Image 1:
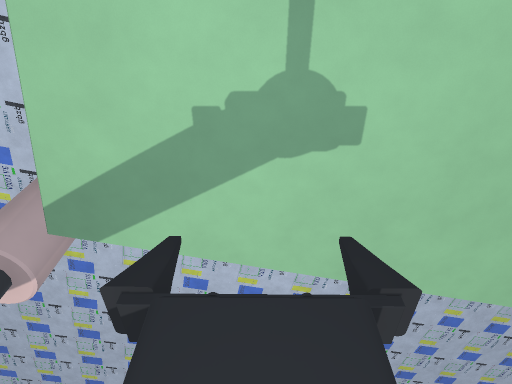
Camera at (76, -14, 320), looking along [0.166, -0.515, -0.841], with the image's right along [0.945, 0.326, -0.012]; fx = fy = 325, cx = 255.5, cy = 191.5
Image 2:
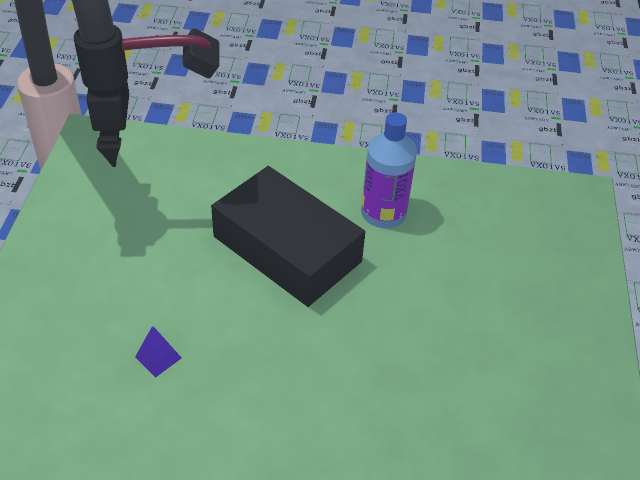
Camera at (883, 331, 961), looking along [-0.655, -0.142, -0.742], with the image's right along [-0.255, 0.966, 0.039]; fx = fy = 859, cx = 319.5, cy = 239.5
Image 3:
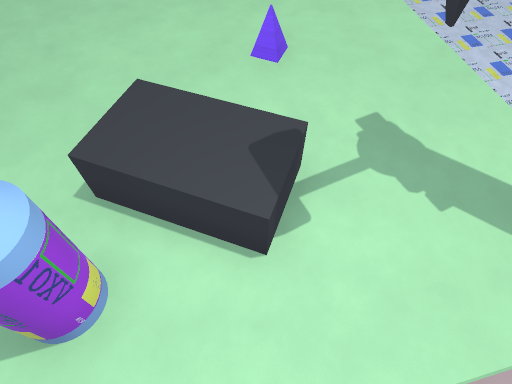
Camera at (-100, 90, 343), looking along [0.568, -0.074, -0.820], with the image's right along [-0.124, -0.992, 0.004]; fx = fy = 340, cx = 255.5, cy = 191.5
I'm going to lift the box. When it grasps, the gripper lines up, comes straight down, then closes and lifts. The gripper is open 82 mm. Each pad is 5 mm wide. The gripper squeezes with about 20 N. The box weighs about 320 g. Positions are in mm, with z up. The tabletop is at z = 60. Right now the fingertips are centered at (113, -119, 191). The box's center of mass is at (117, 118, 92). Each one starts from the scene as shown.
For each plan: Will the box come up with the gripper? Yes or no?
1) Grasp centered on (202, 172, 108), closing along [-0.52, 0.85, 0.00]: No
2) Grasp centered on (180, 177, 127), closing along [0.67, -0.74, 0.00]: No
